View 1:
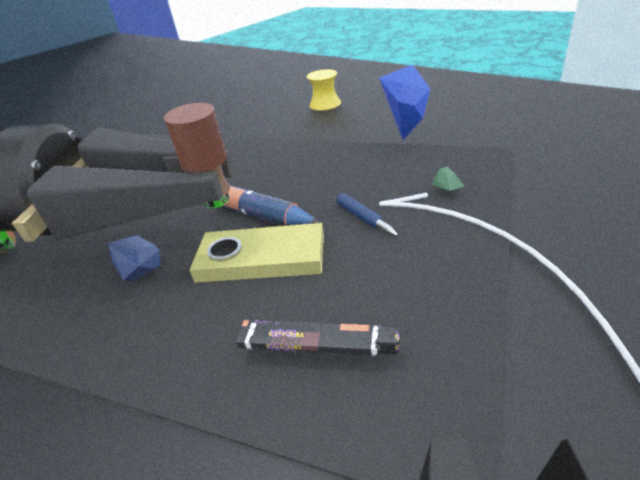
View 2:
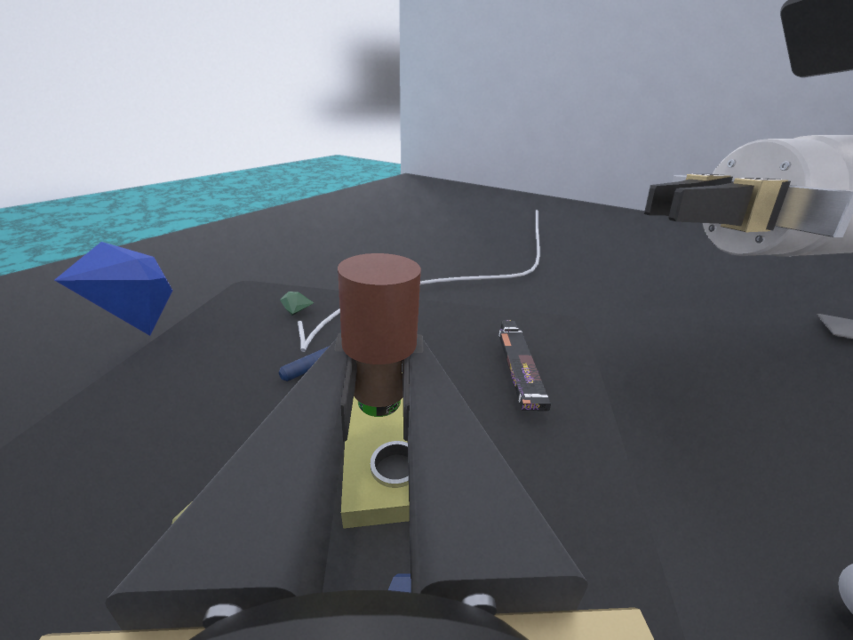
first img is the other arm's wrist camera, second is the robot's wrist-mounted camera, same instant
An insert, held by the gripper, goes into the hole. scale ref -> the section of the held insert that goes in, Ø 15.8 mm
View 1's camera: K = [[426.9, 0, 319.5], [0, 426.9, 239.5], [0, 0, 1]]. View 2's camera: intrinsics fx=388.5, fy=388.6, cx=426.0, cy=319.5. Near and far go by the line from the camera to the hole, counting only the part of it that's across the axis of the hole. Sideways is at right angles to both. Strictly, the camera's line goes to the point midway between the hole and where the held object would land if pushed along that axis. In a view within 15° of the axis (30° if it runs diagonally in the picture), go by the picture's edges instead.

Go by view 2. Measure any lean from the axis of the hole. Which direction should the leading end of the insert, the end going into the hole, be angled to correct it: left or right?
right
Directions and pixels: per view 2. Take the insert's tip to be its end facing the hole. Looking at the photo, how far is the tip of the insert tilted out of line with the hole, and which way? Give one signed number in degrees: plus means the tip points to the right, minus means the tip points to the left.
-2.2°
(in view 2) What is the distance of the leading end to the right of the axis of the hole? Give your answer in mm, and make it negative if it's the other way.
-5.6
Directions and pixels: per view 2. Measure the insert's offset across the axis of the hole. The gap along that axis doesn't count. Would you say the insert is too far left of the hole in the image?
Yes
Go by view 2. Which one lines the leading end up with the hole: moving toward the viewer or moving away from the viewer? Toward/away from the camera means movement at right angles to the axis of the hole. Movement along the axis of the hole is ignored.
Toward
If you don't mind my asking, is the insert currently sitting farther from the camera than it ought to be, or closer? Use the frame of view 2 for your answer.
farther
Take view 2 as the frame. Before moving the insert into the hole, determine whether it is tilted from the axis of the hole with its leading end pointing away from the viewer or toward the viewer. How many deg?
1.5 degrees toward
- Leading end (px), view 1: (216, 200)
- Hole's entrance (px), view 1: (224, 247)
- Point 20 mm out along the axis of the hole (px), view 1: (215, 220)
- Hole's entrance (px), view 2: (396, 461)
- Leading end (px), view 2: (379, 402)
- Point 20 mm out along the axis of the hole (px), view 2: (395, 425)
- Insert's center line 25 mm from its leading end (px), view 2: (379, 345)
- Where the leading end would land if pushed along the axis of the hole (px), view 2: (382, 457)
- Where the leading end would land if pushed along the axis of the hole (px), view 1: (229, 241)
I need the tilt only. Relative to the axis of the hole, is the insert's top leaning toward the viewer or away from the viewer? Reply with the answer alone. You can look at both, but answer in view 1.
Toward
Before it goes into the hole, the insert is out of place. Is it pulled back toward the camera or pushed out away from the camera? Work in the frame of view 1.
Pushed out
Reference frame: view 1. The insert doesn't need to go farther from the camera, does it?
No, it doesn't.
